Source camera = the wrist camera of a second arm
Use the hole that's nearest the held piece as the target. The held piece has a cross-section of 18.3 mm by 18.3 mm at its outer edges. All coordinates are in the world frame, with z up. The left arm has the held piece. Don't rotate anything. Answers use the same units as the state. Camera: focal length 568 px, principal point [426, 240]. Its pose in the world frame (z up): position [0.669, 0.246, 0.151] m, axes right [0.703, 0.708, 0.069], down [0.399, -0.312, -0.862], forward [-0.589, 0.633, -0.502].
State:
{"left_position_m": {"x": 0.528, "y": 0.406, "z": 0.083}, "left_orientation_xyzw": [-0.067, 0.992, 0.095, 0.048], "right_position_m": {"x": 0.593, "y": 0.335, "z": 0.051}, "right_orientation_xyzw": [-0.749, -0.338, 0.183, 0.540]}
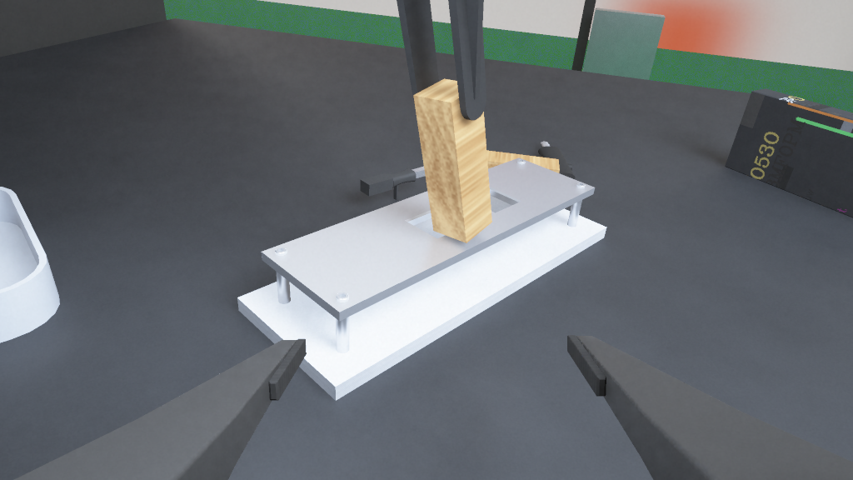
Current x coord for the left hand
0.528 m
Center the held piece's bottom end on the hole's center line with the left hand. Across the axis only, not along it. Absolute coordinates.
{"x": 0.515, "y": 0.403, "z": 0.083}
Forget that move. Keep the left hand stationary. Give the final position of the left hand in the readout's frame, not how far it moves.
{"x": 0.528, "y": 0.406, "z": 0.083}
